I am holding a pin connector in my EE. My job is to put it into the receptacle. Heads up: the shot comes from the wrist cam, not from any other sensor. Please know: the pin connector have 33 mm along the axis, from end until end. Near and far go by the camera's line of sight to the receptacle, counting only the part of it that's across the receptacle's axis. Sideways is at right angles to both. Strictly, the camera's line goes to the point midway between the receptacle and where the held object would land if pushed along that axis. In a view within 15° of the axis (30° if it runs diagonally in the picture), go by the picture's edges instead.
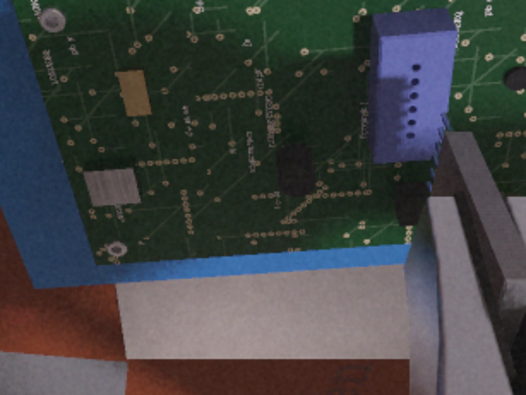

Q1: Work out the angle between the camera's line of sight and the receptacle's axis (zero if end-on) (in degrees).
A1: 37°
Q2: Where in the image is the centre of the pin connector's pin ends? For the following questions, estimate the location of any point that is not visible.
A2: (435, 150)
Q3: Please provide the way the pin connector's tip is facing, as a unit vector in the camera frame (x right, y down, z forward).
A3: [0.01, -0.63, 0.77]
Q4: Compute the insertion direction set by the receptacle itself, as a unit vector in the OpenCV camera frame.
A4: [0.01, -0.65, 0.76]
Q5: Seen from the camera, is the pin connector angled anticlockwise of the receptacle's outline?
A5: No
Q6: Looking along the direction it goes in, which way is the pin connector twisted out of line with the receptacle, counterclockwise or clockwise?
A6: It's twisted 5° clockwise out of line.
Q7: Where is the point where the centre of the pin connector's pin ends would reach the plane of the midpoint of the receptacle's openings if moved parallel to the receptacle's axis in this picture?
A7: (424, 118)
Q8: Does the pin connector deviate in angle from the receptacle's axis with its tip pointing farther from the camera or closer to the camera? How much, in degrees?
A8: Farther, 1°
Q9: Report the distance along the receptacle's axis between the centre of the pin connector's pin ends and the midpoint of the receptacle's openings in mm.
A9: 8.0 mm
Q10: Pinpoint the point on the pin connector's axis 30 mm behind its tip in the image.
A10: (495, 307)
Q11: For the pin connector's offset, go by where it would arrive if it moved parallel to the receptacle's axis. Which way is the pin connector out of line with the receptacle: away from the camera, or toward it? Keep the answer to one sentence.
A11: It is out of line away from the camera.
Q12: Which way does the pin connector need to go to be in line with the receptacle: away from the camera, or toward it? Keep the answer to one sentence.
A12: It needs to go toward the camera.
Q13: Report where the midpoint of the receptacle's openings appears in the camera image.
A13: (413, 103)
